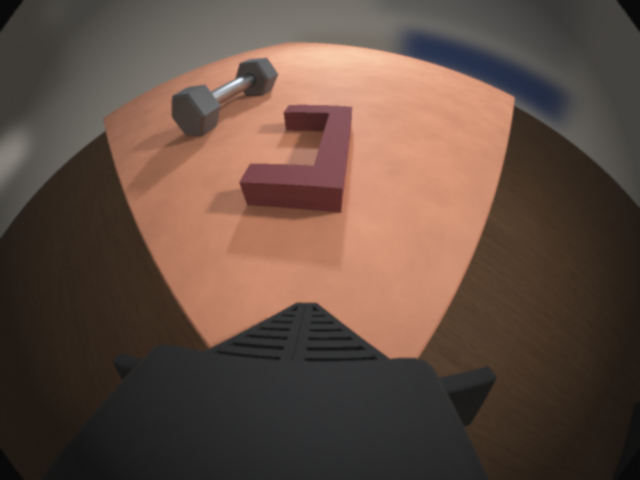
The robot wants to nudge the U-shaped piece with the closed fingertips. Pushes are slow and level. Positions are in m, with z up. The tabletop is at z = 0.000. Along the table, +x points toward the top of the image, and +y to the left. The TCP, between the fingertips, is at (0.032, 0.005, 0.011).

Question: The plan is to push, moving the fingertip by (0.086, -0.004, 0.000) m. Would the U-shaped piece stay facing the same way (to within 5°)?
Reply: Yes

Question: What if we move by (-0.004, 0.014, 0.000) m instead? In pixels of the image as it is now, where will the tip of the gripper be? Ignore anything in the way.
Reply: (277, 314)

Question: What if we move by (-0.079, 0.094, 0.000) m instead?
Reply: (129, 425)
